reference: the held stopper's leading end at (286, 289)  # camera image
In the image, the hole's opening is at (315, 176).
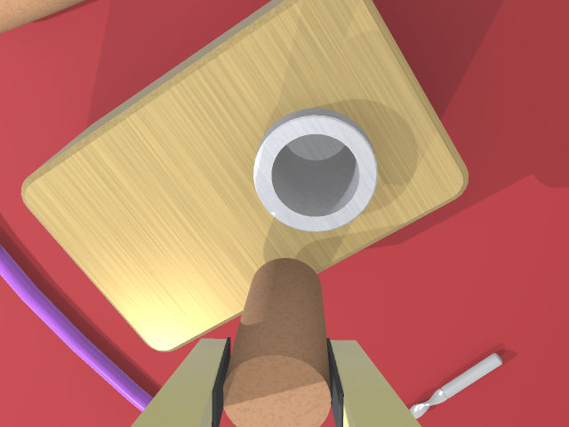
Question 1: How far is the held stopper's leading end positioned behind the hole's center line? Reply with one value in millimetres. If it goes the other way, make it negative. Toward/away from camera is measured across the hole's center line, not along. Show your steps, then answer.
Tip at (286, 289), hole at (315, 176)
Gap along the axis ≈ 0.2 mm
Pushed straight in, it lands at (286, 288)
Its miss has a component of 113.4 px away from the viewer
Scale that way ≈ 3.71 px/mm
Offset = 113.4 / 3.71 = 30.6 mm
Answer: 30.6
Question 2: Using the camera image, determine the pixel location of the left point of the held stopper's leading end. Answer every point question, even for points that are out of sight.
(251, 286)
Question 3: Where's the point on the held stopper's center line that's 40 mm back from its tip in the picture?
(276, 396)
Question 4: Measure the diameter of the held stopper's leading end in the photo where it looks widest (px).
70 px
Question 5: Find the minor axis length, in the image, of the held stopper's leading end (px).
60 px
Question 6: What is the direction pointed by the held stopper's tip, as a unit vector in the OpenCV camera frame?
[0.05, -0.41, 0.91]
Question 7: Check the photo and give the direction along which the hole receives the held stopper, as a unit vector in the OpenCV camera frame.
[0.05, -0.41, 0.91]
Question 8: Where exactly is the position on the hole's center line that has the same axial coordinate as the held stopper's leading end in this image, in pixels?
(315, 176)
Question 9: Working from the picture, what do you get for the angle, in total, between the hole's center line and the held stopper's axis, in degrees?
0°
